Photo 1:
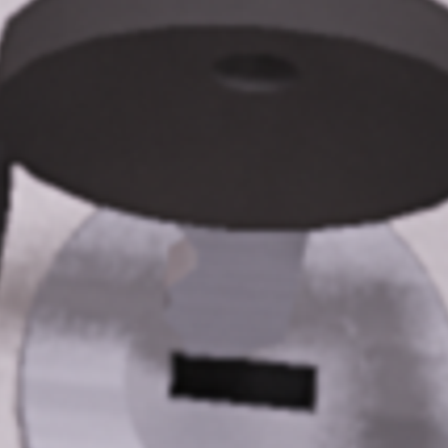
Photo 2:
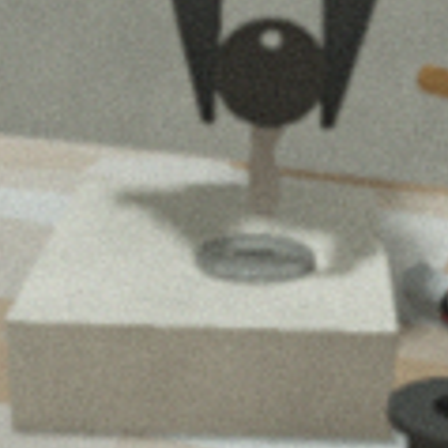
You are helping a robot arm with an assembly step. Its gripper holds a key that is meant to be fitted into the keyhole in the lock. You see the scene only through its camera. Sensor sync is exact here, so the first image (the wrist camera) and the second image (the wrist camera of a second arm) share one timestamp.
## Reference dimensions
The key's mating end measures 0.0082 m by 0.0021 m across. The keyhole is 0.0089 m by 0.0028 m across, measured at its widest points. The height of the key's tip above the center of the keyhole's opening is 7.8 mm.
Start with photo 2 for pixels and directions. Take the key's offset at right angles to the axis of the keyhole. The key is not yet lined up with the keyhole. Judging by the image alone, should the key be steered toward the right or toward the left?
Toward the left
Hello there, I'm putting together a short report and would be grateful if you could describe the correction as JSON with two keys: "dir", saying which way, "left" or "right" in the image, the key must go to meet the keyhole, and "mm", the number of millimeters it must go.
{"dir": "left", "mm": 2}
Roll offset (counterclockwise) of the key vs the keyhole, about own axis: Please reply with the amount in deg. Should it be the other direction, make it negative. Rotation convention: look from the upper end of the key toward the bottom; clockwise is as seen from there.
2
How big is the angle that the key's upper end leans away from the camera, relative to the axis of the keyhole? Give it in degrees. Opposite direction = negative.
0
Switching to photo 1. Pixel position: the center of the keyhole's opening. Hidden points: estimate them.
[243, 382]
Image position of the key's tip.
[208, 335]
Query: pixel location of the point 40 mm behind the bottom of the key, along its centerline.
[255, 36]
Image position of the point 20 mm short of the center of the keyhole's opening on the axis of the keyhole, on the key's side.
[267, 263]
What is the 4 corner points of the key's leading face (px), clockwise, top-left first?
[187, 314], [230, 317], [229, 357], [186, 353]
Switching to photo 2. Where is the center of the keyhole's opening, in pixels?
[255, 252]
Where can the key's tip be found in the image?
[267, 218]
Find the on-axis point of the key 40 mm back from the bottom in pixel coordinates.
[271, 38]
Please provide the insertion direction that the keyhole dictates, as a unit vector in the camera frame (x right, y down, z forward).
[-0.03, 0.93, 0.38]
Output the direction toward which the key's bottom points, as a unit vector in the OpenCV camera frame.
[-0.03, 0.93, 0.38]
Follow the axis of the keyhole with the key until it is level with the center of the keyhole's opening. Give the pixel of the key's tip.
[266, 252]
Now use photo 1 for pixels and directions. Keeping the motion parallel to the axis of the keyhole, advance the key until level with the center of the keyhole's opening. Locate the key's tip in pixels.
[201, 378]
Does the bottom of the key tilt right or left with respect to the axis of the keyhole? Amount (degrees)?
0°
